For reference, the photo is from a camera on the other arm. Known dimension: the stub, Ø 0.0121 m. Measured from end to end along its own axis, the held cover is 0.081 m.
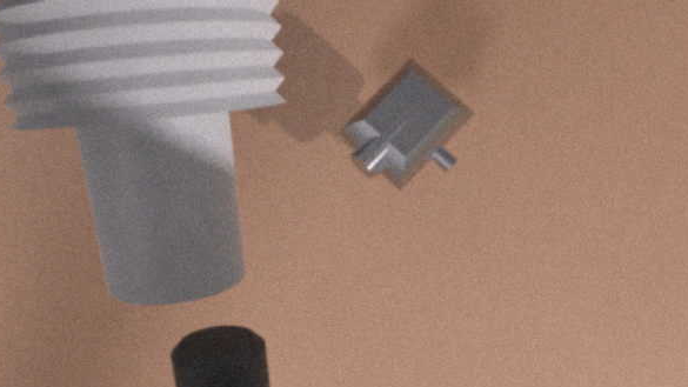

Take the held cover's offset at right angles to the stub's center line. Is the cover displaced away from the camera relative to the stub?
Yes
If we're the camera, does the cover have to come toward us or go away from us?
toward us
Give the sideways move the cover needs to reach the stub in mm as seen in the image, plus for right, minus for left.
+3.8 mm
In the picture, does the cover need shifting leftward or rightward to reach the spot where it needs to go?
It needs shifting rightward.
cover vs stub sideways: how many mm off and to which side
3.8 mm, left
